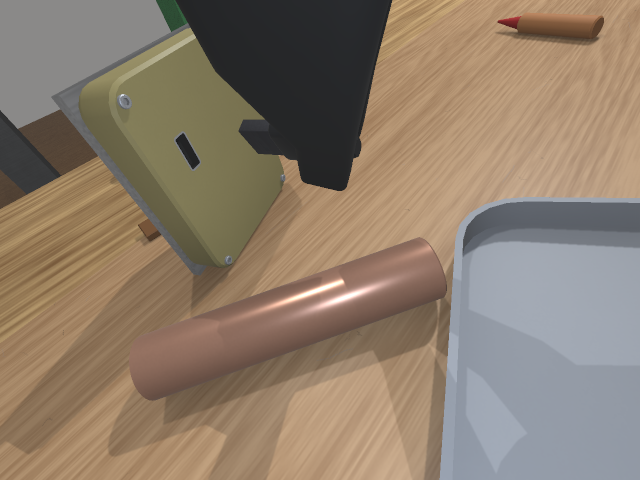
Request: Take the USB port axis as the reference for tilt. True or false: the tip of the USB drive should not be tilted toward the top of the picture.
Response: True

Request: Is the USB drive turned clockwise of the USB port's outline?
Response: No.

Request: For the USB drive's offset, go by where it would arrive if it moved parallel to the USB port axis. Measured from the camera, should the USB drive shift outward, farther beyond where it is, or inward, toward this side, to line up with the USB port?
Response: Outward

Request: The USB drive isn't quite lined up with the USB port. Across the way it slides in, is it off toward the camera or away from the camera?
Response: toward

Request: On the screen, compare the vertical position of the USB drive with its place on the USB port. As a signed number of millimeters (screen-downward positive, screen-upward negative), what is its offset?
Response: -4 mm

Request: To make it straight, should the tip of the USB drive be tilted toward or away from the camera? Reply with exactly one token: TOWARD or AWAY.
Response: TOWARD
